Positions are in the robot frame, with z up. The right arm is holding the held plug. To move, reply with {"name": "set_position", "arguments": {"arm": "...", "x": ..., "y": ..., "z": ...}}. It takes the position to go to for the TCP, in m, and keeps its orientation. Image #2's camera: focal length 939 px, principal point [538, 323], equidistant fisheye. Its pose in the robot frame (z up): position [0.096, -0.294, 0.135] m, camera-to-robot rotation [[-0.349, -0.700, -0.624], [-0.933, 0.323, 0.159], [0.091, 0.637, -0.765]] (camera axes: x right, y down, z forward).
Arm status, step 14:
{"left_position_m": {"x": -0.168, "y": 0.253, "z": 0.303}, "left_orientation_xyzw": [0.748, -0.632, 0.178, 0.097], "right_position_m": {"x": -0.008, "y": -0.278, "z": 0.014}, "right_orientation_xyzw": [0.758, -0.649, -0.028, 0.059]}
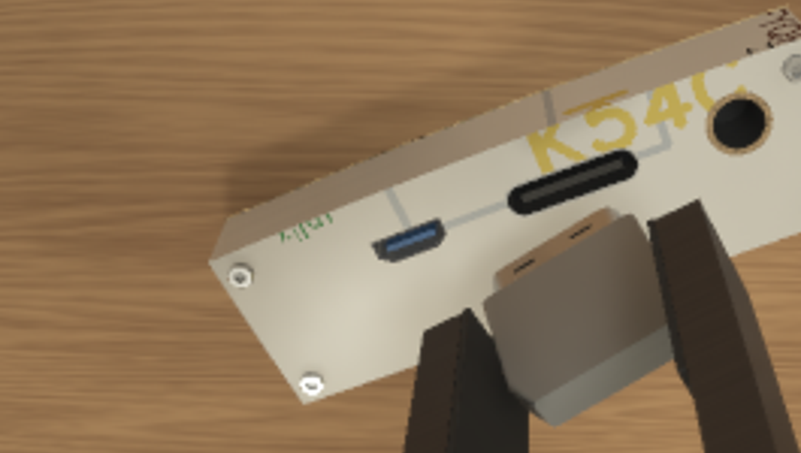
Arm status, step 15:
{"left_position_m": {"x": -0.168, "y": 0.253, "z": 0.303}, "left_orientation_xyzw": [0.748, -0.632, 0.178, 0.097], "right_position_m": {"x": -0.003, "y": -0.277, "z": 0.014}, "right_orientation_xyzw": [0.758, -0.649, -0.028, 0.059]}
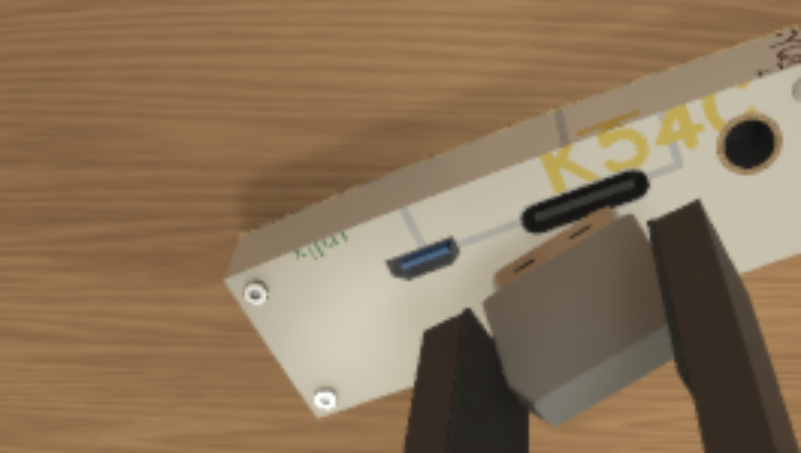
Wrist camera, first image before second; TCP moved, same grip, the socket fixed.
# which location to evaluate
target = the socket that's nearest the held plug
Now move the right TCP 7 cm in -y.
{"name": "set_position", "arguments": {"arm": "right", "x": -0.003, "y": -0.347, "z": 0.014}}
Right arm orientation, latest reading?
[0.758, -0.649, -0.028, 0.059]
